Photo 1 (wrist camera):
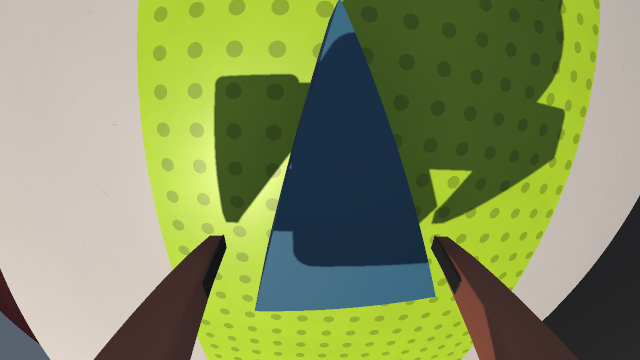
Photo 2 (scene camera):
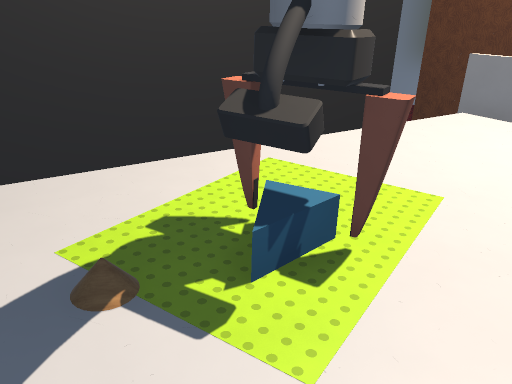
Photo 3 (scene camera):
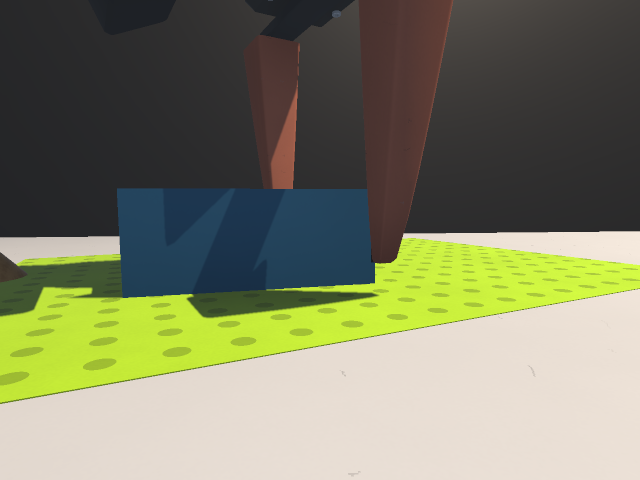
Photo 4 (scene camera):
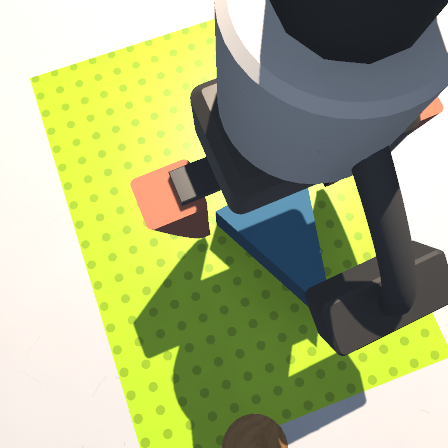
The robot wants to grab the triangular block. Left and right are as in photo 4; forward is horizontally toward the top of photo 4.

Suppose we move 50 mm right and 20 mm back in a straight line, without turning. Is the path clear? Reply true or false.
false
